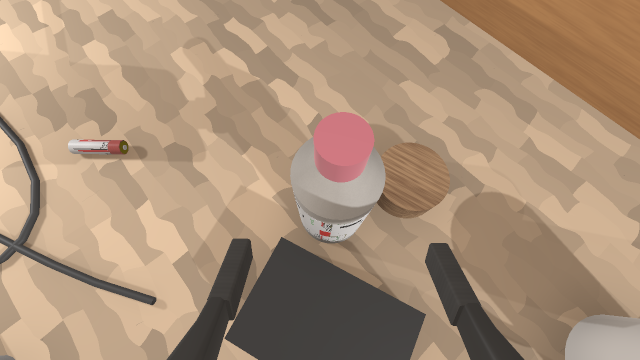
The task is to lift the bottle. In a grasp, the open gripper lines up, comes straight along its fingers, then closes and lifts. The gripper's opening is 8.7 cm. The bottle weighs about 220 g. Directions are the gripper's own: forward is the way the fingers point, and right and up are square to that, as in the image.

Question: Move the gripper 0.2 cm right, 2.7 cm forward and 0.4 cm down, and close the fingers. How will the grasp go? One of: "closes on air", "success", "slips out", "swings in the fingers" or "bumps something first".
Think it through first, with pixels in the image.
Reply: Open fingertips: [266, 221] and [415, 224]
Their height above the table: 9.7 cm
Way in: clear.
The fingers overlap it by 0.3 cm from their tips.
They meet a corner or a slope.
That's too steep for friction to hold.
Answer: slips out

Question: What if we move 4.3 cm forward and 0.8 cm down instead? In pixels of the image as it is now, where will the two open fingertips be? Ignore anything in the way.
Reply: [268, 211] and [403, 214]

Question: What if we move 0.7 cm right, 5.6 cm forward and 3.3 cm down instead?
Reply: [283, 227] and [403, 230]
